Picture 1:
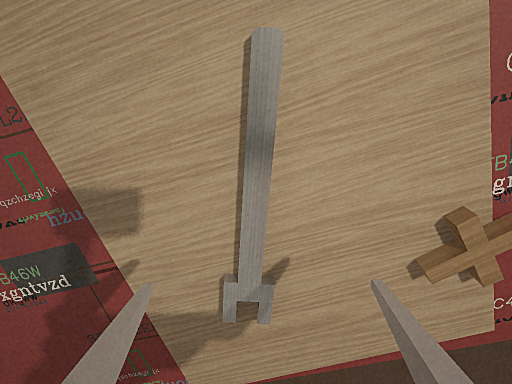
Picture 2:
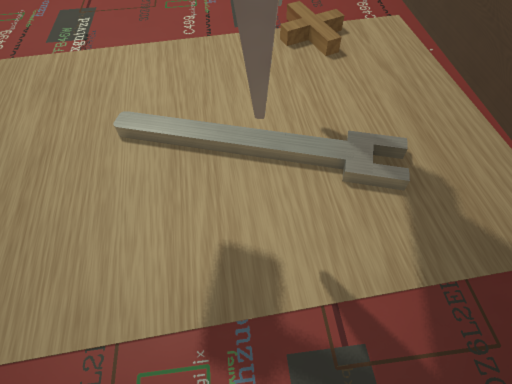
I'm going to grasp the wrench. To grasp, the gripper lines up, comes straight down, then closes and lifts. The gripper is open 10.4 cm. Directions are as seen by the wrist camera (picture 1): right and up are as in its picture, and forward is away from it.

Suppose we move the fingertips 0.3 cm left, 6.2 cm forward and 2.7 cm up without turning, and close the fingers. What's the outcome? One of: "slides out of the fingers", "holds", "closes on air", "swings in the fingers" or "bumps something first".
holds

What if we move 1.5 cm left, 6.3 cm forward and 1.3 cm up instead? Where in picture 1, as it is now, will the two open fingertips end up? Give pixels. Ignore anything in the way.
[163, 238] and [313, 235]

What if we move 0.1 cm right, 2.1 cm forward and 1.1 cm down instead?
[168, 292] and [357, 289]

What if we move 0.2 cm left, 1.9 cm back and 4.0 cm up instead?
[131, 204] and [383, 199]

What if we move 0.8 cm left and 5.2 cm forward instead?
[169, 260] and [327, 258]
